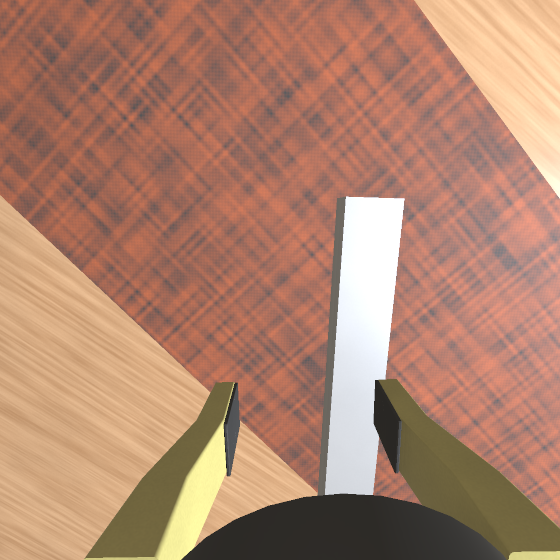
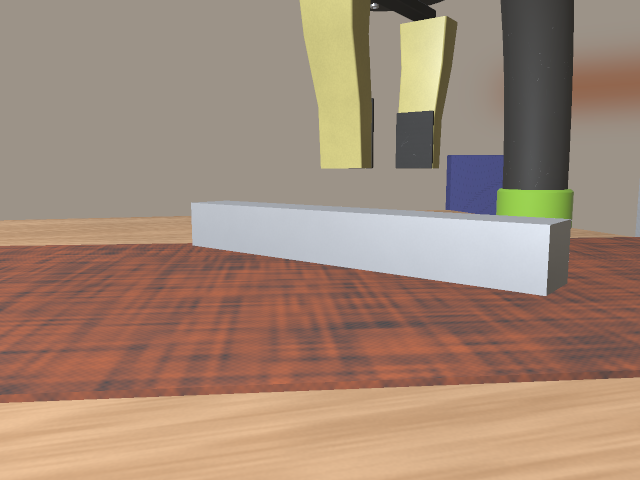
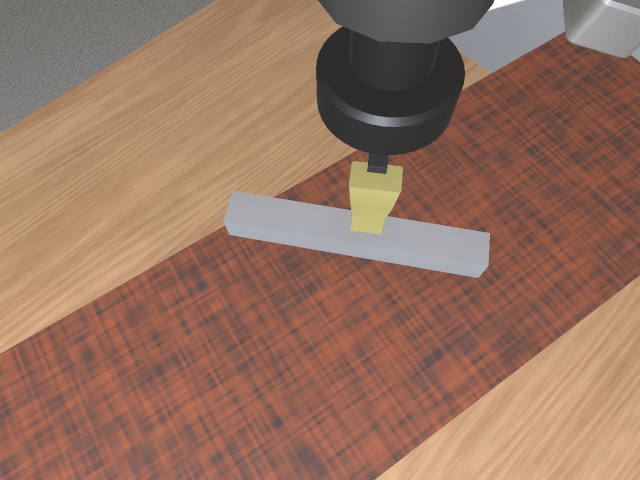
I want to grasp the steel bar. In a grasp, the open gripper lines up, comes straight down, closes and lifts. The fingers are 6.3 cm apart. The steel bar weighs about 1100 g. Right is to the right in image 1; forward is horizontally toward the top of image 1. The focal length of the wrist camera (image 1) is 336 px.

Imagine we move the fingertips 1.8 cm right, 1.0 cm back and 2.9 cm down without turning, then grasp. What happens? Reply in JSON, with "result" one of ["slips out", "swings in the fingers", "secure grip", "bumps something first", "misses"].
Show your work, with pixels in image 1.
Open fingertips: (278, 389) and (391, 387)
Their height above the table: 1.6 cm
Way in: clear.
The fingers overlap it by 1.0 cm from their tips.
Width at the pads: 2.6 cm
Once gripped, the pads press on it head-on.
Weight: about 1100 g
Center of mass: (352, 382), 0.2 cm horizontally from the middle of where it's gripped
The pads can hold that.
Answer: {"result": "secure grip"}

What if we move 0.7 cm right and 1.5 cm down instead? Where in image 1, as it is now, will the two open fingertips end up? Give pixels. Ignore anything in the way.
(255, 387) and (379, 385)

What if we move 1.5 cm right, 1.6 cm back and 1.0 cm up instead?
(271, 449) and (412, 447)
